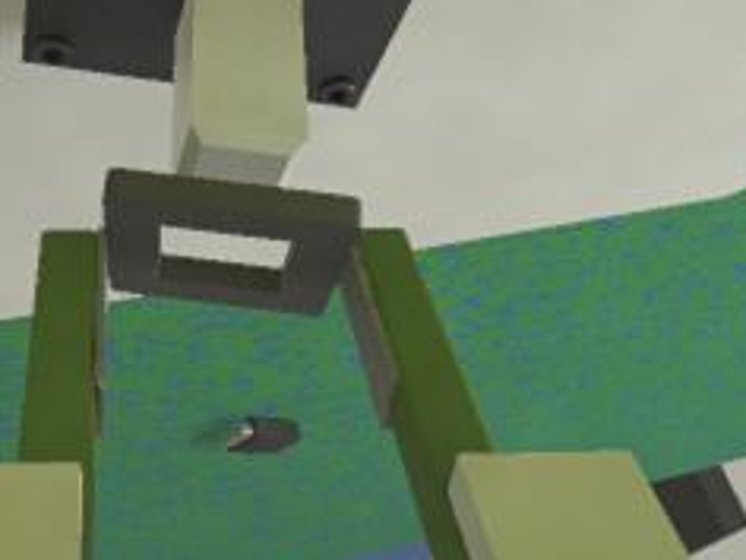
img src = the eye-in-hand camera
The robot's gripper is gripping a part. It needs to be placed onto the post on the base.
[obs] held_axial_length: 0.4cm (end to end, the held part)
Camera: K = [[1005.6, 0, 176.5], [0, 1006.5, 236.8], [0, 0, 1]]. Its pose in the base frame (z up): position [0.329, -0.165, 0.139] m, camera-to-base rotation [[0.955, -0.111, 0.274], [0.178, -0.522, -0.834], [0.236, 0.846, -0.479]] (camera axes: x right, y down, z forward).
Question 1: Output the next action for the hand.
Swing the part's rear end 6° right and 7° closer to the camera, pivoting on its leading end. Twist it 8° clockwise, as seen from its rear end. Shift the part 2 mm right and 7 mm closer to the camera. Then guide it straight on.
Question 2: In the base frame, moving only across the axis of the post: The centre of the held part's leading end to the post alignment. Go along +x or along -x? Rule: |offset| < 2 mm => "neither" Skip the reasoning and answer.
neither
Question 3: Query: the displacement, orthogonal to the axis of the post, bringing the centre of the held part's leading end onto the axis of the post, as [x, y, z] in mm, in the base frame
[0.0, 7.4, 0.0]
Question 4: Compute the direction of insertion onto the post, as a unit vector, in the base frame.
[0.27, 0.00, -0.96]
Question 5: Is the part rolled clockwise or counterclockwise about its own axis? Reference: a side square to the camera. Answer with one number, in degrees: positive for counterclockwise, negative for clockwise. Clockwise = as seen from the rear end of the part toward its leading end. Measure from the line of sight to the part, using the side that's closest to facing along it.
-2
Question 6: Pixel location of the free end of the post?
[236, 177]
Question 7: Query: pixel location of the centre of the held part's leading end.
[225, 235]
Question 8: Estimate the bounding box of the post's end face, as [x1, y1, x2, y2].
[184, 144, 291, 206]
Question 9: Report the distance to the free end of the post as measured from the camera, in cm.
14.7 cm
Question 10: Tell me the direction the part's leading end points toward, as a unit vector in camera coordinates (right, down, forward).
[0.12, -0.90, 0.42]
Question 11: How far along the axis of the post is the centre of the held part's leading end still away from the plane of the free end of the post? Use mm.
5 mm
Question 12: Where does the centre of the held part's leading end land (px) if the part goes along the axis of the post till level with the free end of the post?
[225, 205]
